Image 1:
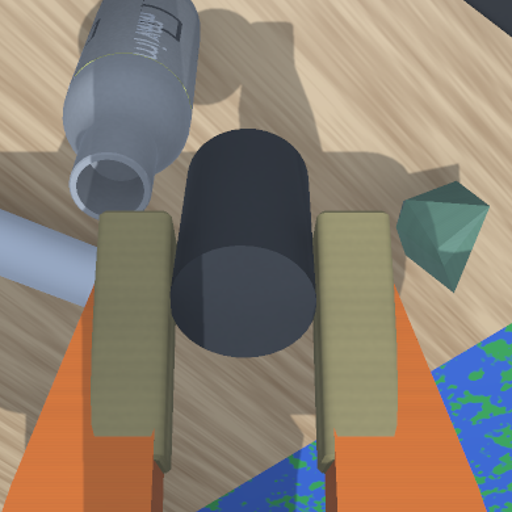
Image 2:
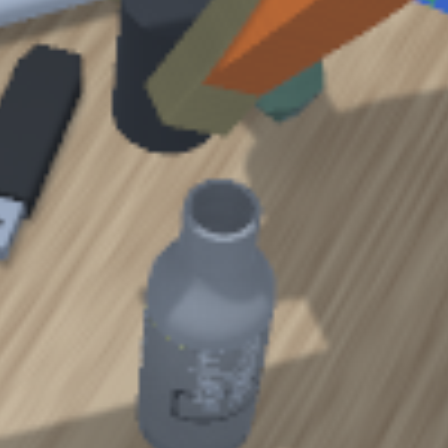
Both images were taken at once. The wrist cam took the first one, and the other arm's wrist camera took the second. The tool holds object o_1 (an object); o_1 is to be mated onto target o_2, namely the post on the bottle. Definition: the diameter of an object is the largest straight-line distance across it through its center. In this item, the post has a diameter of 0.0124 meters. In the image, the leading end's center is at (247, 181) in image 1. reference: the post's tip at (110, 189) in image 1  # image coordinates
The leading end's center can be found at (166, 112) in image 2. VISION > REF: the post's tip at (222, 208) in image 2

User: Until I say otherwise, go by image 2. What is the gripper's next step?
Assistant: Shift the object 10.6 mm right and 17.9 mm toward the camera. Then guide it straight on.
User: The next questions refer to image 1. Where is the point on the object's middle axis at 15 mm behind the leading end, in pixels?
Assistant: (245, 241)
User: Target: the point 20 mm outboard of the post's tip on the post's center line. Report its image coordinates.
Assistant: (91, 269)
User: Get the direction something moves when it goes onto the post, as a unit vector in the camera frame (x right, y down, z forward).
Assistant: [0.00, -0.59, 0.81]
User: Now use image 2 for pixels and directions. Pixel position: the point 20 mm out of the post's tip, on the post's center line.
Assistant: (232, 127)
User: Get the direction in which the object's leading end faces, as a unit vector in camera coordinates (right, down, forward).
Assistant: [-0.04, 0.68, 0.73]
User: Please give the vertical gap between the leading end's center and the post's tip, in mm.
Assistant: 1.0
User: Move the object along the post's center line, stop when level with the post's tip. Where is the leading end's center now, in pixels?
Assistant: (165, 115)
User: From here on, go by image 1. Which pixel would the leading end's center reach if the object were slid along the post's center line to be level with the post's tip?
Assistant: (247, 177)
